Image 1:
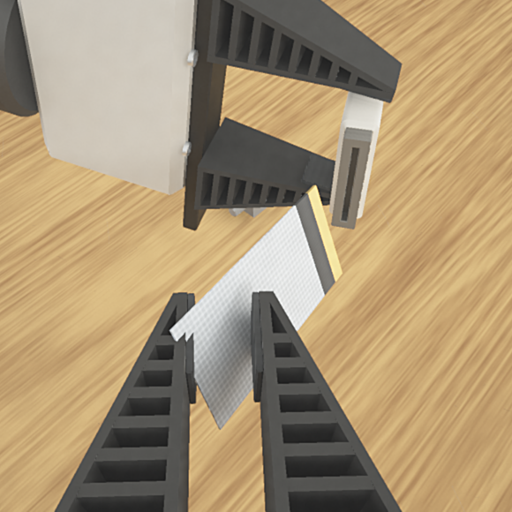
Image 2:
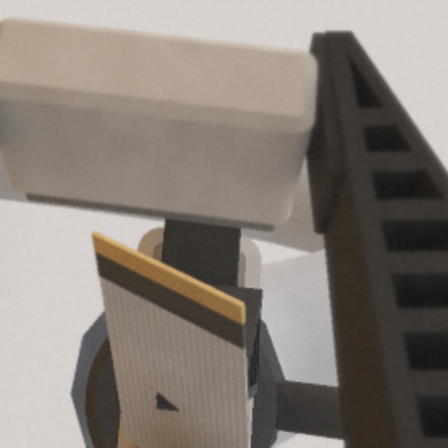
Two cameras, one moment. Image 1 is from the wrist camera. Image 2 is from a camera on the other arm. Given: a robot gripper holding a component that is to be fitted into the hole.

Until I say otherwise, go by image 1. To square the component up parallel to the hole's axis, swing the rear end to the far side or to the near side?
Far side

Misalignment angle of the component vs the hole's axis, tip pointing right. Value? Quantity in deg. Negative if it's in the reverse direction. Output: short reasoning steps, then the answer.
Tip at (328, 231)
50 mm back along its center line: (215, 361)
If it were straight, that would be at (290, 406)
The difference has a component of 82.1 px left
At about 4.92 px/mm, that's 82.1 / 4.92 = 16.7 mm
Its rear end leans asin(16.7 / 50) = 20° that way, so its tip points right
So: 20

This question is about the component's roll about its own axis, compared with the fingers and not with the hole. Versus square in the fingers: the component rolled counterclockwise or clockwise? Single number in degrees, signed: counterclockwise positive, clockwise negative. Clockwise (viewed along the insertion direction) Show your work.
Across its tip, its midline runs from (315, 186) to (340, 271)
Square in the fingers, that would run from (334, 190) to (323, 267)
So it's rolled about 24° counterclockwise
So: 24

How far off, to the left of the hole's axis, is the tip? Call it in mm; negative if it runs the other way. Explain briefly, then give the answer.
Tip at (328, 231), hole at (349, 187)
Gap along the axis ≈ 20.3 mm
Pushed straight in, it lands at (339, 180)
Its miss has a component of 11.2 px left
Scale that way ≈ 3.58 px/mm
Offset = 11.2 / 3.58 = 3.1 mm
So: 3.1

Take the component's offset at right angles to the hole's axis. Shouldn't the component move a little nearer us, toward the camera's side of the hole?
No

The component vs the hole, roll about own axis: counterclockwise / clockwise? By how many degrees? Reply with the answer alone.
Counterclockwise, 25°

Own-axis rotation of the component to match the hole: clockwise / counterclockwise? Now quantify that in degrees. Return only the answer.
Clockwise, 25°
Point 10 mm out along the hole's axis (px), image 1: (344, 211)
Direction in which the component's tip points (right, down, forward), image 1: [0.56, -0.55, 0.62]
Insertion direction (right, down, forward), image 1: [0.26, -0.73, 0.64]
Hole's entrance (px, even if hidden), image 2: (152, 190)
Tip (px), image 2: (164, 266)
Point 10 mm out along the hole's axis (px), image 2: (153, 219)
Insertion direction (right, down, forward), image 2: [0.00, -0.58, -0.81]
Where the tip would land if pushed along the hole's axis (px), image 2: (164, 214)

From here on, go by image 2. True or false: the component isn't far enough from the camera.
True

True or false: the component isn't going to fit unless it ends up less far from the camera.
False
